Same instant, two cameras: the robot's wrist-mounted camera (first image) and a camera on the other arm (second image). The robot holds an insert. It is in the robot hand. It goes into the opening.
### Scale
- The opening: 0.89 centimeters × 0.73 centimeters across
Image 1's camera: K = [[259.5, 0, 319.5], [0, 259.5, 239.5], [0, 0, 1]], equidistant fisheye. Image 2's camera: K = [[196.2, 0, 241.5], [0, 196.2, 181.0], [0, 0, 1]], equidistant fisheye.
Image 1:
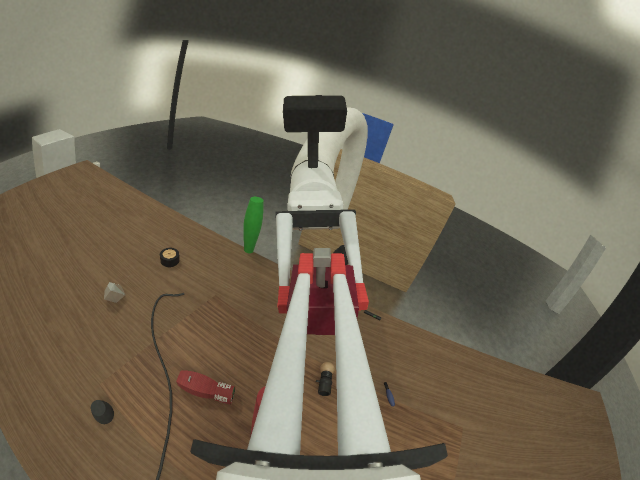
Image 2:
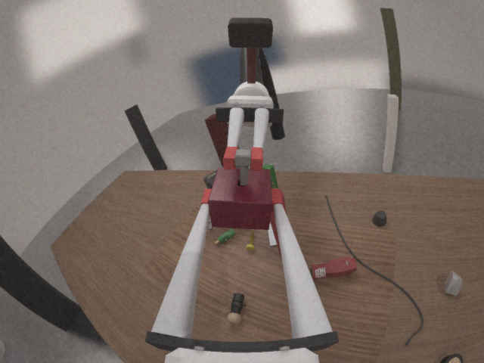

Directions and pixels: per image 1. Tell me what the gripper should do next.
Move the insert 1.5 mm to the right. Then guide it straight in.
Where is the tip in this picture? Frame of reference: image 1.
[321, 283]
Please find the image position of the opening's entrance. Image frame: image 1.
[323, 284]
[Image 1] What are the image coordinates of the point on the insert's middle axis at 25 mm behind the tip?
[322, 254]
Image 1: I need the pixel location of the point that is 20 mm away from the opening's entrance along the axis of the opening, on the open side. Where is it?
[324, 261]
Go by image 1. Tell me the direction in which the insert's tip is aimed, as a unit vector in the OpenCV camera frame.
[-0.01, 0.85, 0.53]
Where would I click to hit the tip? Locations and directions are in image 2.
[243, 182]
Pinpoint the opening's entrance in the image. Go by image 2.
[241, 182]
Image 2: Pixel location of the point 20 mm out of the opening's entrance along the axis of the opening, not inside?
[241, 161]
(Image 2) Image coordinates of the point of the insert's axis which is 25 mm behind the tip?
[243, 155]
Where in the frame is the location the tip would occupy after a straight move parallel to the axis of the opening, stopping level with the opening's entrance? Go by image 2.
[243, 182]
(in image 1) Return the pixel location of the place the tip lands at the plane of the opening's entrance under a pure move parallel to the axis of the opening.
[321, 284]
